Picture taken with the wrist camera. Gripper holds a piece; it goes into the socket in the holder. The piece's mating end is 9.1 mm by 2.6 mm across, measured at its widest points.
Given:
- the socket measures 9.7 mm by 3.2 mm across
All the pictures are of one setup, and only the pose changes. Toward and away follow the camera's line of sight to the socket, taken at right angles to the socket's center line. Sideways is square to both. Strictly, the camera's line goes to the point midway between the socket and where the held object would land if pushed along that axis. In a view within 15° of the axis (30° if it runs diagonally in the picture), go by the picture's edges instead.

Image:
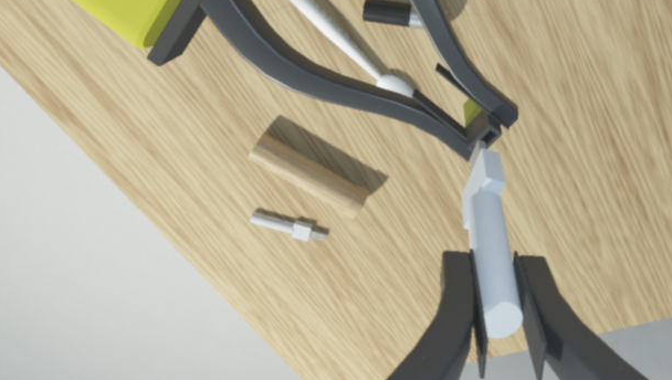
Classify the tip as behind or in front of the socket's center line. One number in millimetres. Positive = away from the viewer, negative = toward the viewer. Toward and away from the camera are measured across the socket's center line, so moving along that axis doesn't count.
-3.8
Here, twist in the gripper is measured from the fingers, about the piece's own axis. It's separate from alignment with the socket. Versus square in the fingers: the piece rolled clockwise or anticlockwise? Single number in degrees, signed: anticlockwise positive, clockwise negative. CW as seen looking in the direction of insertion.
-14.2
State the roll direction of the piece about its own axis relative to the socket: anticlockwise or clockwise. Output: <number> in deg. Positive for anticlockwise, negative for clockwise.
21.0
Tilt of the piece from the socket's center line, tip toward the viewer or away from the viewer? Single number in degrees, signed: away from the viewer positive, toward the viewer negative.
0.0
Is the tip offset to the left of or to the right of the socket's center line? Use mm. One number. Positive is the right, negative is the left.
-3.3

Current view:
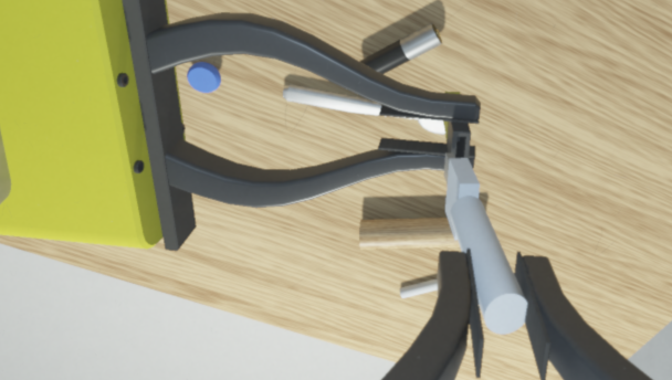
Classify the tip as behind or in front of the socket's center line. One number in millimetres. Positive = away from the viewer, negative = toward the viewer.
3.1
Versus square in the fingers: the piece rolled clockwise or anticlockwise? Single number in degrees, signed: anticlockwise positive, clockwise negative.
0.4
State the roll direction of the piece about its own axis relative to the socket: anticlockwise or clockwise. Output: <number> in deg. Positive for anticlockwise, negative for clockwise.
0.0
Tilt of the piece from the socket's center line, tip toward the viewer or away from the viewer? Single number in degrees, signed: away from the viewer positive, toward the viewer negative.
1.9
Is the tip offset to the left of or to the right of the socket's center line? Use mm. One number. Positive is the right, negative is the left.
-5.3

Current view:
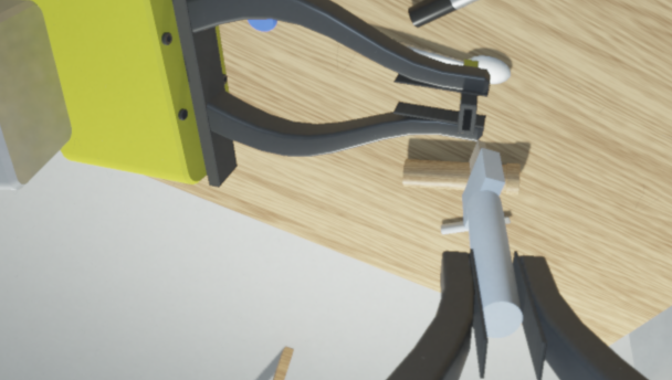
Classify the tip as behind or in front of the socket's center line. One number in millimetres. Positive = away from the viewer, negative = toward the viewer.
1.7
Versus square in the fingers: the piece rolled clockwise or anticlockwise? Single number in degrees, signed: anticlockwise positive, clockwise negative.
-13.6
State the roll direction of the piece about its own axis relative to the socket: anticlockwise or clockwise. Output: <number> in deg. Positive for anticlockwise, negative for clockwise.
-13.6
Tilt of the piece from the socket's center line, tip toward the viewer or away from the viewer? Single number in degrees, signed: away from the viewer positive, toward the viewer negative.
5.2
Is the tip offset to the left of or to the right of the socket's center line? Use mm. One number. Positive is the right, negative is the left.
4.0

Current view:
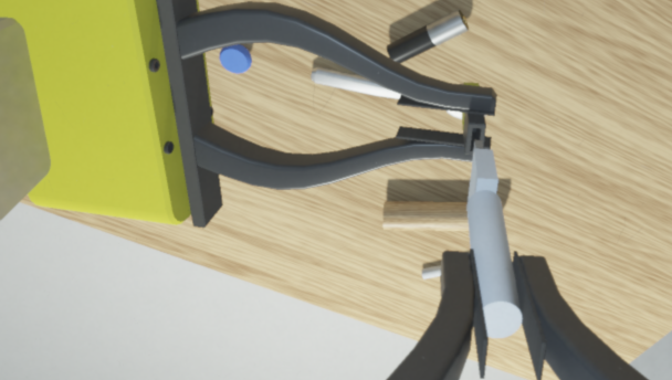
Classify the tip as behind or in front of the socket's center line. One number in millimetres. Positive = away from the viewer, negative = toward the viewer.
0.0
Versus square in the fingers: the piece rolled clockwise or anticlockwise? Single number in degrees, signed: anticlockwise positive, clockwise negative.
0.0
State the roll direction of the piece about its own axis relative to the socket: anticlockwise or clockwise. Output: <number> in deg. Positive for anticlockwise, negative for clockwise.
0.0
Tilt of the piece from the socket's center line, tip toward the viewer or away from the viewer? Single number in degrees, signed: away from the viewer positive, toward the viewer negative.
0.0
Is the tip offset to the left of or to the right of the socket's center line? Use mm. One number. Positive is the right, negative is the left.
0.0

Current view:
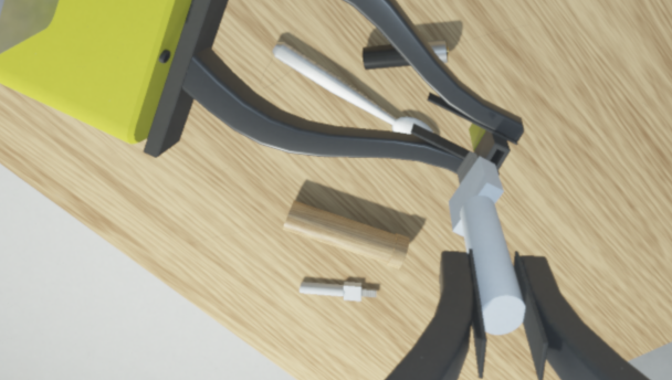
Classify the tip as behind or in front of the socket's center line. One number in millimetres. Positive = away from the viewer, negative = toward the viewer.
-2.5
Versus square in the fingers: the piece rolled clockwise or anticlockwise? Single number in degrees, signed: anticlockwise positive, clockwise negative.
-26.9
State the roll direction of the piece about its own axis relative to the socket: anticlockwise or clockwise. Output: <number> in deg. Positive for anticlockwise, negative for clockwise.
-4.4
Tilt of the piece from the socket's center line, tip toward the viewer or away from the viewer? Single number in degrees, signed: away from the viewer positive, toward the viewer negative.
0.1
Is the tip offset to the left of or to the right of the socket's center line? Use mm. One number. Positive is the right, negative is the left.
-9.6

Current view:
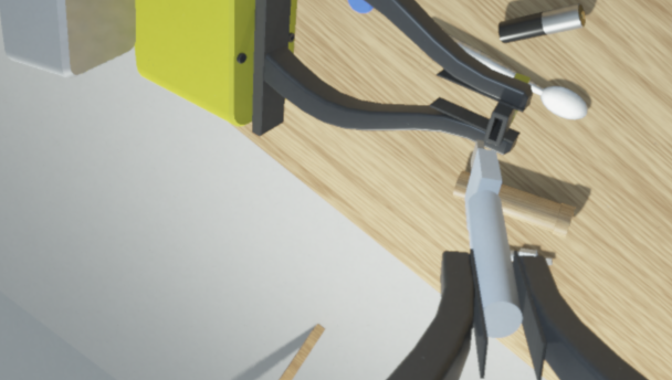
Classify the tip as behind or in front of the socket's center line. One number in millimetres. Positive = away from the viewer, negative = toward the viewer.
3.3
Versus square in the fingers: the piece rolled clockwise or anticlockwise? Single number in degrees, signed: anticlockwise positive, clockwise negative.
-7.1
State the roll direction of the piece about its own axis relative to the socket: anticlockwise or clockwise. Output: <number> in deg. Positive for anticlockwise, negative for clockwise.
1.4
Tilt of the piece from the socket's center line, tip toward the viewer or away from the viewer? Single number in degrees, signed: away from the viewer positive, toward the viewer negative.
9.5
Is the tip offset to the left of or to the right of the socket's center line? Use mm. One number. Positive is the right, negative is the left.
-1.9

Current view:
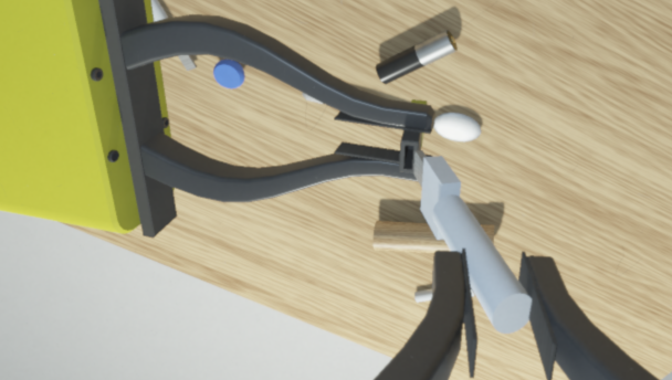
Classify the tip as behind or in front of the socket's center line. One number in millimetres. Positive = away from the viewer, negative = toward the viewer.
-1.7
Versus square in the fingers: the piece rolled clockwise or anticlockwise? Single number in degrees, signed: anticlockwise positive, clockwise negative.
0.2
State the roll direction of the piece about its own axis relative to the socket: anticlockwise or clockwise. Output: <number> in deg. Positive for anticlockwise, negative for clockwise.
0.0
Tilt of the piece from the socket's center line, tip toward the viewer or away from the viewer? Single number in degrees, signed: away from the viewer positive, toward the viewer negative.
4.9
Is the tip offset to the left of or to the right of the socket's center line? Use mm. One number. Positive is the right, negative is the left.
3.4

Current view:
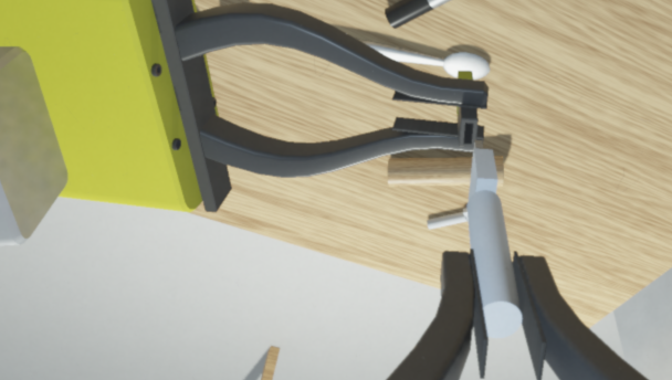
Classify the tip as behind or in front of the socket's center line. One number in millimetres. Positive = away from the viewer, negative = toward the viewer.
-3.7
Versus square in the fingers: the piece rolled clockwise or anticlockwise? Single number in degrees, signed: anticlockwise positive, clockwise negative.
0.4
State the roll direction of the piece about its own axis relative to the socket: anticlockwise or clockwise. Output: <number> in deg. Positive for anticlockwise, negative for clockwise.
-1.1
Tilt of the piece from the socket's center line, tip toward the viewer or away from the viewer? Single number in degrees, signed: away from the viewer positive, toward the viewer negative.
6.7
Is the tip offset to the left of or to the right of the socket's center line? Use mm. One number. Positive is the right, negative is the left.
2.5
